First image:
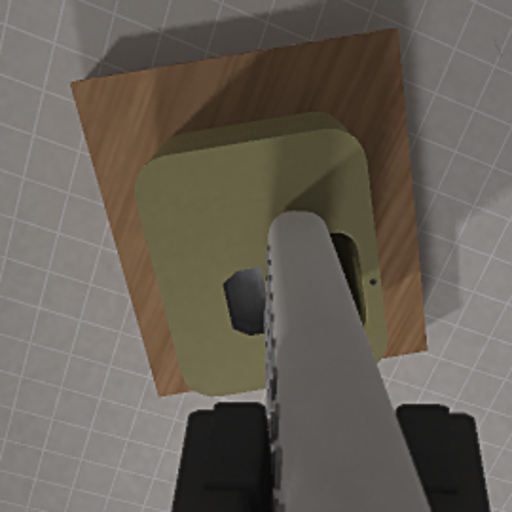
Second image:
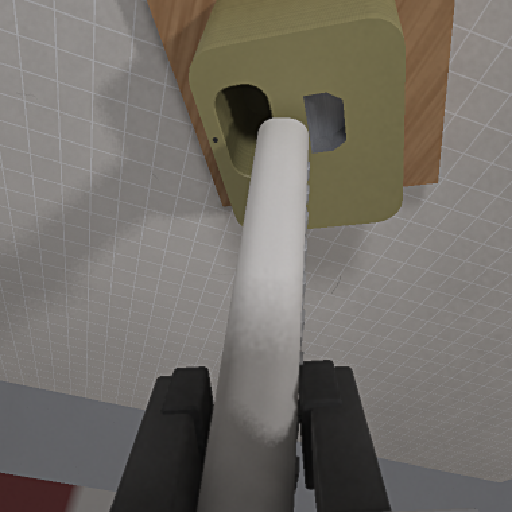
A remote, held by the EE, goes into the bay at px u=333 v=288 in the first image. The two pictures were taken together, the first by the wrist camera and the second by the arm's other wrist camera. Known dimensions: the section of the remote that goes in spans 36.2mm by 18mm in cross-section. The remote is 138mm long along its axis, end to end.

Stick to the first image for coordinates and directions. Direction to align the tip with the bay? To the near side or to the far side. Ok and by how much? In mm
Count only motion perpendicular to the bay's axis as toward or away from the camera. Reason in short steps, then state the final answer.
The first image: tip at (296, 267), bay at (333, 288)
The second image: tip at (282, 161), bay at (249, 134)
Let g be the gap along the axis, d the offset away from the first image's camera, and s the offset to the right in the first image
s ≈ -9.8 mm
In the first image it looks -9.5 mm out along the axis: 0.38 g + 0.93 d + 0.06 s = -9.5
In the second image it looks 6.8 mm out along the axis: 0.55 g - 0.74 d + 0.38 s = 6.8
Solving: g = 4.0 mm, d = -11.2 mm
Final answer: far side, 11.2 mm
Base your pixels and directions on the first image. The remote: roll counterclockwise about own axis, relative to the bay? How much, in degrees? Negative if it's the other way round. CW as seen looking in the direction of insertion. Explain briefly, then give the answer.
Across its tip, its midline runs from (268, 267) to (323, 268)
Matched to the bay, that would run from (269, 272) to (323, 263)
So it's rolled about 12° clockwise
Final answer: -12
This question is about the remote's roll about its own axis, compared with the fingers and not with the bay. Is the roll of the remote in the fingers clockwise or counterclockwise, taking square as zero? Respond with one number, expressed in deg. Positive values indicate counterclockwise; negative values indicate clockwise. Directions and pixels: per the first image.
-4
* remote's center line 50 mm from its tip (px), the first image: (308, 337)
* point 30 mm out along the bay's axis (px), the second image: (239, 187)
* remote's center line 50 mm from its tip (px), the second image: (272, 261)
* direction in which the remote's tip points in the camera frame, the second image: [0.09, -0.77, 0.63]
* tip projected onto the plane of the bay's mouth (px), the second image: (282, 155)
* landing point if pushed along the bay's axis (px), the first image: (295, 263)
